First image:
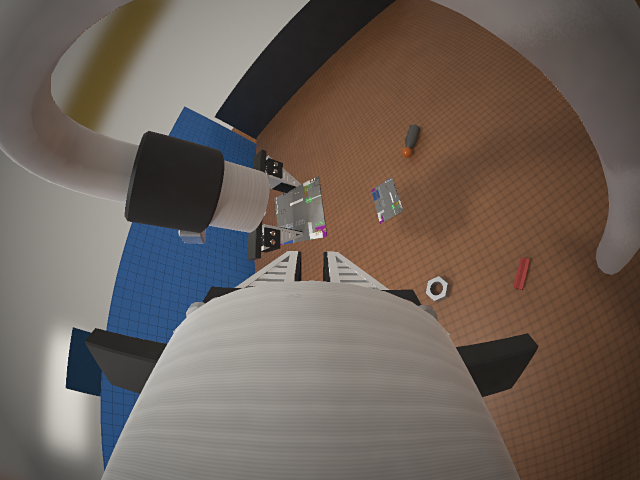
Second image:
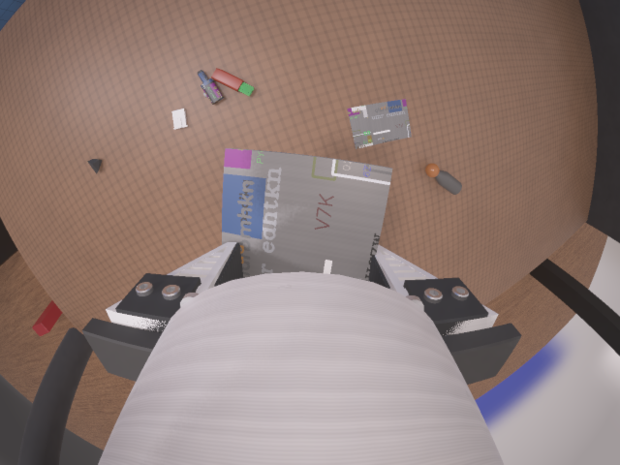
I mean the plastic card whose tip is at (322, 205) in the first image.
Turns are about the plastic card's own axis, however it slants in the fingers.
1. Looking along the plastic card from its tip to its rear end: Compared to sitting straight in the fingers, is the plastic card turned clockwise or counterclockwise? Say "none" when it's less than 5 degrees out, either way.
counterclockwise
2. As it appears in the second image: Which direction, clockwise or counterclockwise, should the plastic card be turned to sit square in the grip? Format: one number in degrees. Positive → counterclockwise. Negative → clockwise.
12
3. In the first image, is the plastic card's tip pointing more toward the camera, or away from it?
toward
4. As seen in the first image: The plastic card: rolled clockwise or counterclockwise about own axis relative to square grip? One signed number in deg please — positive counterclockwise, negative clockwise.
12
